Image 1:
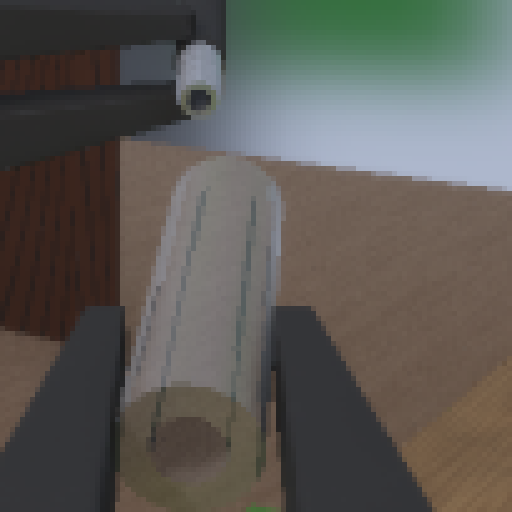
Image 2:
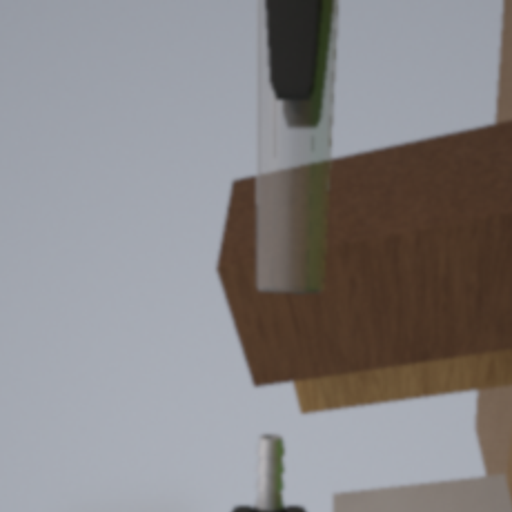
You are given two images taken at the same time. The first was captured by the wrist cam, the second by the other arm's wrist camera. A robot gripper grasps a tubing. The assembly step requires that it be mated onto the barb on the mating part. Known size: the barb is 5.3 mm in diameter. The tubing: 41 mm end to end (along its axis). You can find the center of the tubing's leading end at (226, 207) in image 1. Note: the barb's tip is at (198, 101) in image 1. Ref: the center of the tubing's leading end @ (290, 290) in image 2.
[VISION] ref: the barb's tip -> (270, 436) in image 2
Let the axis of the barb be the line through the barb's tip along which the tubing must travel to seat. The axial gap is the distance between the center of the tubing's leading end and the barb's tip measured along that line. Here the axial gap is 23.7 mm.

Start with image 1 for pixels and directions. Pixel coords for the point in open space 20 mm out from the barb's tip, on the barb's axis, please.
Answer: (196, 170)
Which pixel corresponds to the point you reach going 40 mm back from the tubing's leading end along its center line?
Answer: (190, 439)
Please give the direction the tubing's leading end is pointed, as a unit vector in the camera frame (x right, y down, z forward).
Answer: [0.06, -0.53, 0.85]
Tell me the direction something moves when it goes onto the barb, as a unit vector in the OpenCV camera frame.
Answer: [-0.01, -0.53, 0.85]
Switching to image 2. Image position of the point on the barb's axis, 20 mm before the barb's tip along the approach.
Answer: (273, 314)
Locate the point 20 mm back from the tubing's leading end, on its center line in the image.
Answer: (294, 142)
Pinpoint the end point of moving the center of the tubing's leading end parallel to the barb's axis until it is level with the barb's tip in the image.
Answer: (286, 433)
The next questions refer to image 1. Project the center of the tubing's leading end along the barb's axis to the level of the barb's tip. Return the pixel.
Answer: (225, 121)
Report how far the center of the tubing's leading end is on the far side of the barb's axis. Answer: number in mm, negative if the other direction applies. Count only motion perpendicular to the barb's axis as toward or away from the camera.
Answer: +2
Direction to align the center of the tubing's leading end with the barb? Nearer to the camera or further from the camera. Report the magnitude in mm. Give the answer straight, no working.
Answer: nearer, 2 mm
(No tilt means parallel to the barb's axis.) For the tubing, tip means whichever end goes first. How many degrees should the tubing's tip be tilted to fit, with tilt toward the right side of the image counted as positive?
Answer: -4°
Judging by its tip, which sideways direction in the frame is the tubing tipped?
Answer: Right
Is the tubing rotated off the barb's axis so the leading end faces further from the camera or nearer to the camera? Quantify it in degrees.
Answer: 0°
